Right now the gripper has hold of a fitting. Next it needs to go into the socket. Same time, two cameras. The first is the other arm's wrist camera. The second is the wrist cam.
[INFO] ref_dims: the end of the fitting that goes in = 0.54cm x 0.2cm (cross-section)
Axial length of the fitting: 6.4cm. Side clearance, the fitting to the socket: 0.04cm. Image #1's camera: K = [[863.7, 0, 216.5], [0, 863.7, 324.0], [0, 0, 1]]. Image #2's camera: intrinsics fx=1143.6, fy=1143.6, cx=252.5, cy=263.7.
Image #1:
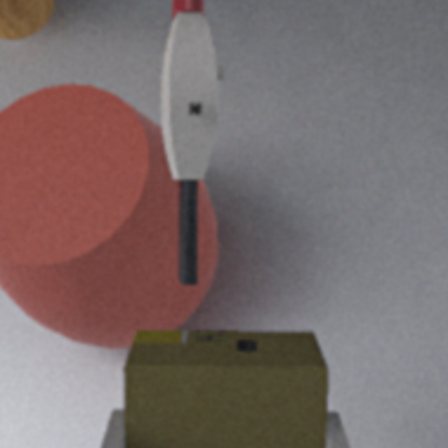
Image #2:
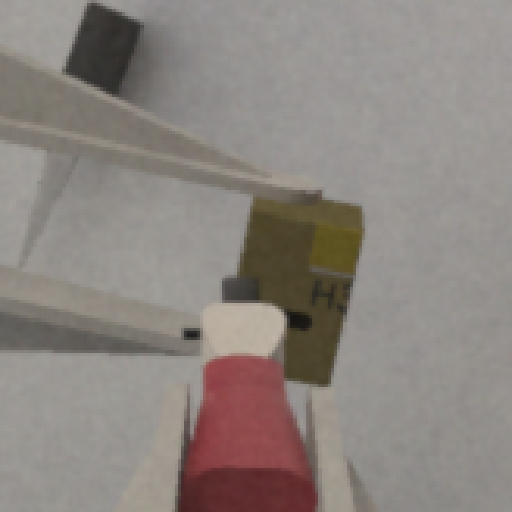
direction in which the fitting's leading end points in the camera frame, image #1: [-0.01, 0.98, 0.17]
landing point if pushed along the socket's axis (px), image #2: (246,261)
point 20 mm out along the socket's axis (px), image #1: (249,196)
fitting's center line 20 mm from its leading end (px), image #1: (188,114)
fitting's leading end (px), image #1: (188,282)
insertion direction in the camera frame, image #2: [0.07, -0.29, 0.95]

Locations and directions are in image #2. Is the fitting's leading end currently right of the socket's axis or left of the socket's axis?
left

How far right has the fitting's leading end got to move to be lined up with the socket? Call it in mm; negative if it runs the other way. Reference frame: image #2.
8
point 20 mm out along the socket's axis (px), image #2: (287,369)
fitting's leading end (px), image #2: (240,282)

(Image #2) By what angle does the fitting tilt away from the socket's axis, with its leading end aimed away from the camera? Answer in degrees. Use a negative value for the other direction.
0
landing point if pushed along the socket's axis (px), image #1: (188,364)

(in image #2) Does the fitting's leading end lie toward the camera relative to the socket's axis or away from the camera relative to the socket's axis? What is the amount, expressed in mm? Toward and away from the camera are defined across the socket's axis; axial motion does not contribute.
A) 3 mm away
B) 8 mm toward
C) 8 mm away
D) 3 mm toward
B
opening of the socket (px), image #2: (292,319)

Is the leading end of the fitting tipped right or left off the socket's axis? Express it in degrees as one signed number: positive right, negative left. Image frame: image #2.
-5

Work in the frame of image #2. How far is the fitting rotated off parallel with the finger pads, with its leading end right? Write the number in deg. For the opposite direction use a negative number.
-1

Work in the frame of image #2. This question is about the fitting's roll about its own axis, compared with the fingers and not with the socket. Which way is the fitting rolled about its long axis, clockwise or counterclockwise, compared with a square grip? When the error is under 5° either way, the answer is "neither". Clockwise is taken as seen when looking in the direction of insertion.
neither
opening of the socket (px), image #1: (246,345)
